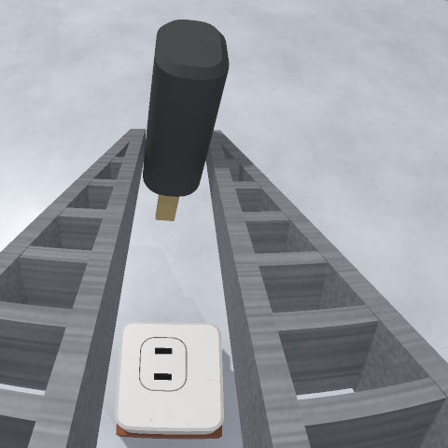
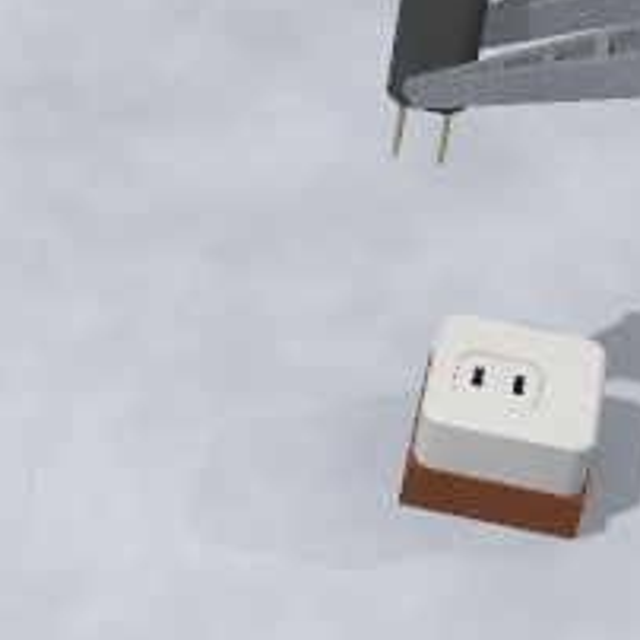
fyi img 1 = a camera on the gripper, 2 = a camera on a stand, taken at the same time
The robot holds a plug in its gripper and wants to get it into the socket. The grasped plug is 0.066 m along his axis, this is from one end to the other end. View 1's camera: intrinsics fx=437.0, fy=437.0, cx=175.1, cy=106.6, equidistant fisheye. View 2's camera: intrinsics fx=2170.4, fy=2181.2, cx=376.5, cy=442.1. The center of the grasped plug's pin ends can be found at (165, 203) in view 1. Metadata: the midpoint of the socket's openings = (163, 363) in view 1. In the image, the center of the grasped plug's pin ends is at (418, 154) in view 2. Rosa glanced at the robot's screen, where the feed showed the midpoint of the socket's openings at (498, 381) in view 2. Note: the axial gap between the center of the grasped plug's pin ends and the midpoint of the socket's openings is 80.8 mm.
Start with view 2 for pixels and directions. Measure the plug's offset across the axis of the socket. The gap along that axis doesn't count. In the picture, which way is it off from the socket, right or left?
left

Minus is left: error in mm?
-36.0 mm

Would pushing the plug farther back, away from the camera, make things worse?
Yes

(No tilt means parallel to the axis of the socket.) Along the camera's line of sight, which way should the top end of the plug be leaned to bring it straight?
Toward the camera
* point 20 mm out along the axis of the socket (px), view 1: (162, 353)
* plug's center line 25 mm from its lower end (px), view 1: (173, 156)
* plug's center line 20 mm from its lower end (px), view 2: (428, 94)
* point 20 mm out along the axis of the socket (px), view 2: (509, 335)
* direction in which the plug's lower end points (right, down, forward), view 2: [-0.13, 0.74, 0.66]
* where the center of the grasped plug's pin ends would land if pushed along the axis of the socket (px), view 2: (383, 355)
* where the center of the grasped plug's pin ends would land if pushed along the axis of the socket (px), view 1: (166, 294)
